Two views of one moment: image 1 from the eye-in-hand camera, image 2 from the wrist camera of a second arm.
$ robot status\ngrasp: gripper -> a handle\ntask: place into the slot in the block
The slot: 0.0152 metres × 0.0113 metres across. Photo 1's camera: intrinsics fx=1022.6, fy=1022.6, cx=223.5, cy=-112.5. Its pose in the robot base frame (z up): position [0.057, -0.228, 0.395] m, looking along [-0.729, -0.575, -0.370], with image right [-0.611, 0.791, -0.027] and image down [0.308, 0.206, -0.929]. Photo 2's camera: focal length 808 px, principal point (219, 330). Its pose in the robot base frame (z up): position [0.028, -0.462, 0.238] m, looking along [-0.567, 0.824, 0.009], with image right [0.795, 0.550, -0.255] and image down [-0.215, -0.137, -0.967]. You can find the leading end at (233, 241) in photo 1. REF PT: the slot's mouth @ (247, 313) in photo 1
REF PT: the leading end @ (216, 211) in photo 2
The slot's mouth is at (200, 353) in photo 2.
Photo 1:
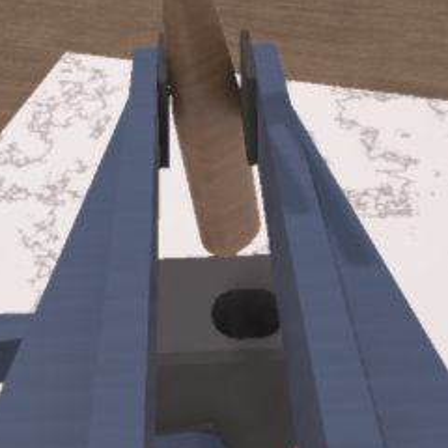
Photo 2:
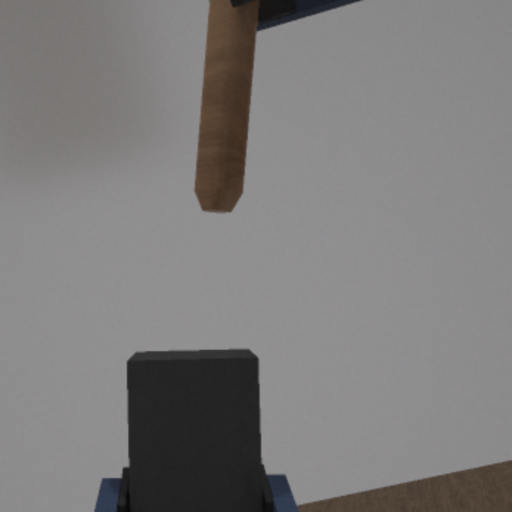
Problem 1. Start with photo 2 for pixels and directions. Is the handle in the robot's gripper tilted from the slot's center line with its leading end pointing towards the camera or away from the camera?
away
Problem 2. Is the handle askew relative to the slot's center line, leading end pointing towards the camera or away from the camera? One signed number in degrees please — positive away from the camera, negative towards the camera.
+6.1
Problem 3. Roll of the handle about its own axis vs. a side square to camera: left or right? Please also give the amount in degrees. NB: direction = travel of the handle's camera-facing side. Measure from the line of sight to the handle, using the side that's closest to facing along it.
right, 33.6°
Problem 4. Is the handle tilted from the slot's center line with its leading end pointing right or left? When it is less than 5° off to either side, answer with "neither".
left
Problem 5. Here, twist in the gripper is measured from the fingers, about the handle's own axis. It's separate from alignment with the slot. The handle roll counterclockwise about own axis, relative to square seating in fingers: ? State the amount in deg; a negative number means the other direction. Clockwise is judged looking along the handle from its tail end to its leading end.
+29.4
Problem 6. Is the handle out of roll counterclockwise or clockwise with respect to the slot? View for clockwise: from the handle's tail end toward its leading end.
counterclockwise
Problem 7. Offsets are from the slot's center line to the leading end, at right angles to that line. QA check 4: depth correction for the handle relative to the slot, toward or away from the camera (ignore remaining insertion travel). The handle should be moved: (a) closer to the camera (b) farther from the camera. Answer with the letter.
b
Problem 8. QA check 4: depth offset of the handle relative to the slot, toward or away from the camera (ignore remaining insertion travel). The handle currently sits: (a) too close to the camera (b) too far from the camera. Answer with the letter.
a
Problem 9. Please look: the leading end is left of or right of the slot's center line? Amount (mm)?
right, 4.1 mm
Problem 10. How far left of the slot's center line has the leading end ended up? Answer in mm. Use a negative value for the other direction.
-4.1
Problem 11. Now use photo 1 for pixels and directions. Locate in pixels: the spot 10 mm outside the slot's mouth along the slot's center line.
(248, 284)
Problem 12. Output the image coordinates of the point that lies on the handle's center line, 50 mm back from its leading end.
(200, 71)
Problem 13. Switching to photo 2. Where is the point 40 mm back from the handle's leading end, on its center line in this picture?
(232, 14)
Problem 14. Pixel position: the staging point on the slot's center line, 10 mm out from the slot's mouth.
(199, 305)
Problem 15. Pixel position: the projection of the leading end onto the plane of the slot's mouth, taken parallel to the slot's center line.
(220, 352)
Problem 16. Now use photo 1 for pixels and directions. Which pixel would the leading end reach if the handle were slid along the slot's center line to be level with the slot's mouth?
(231, 331)
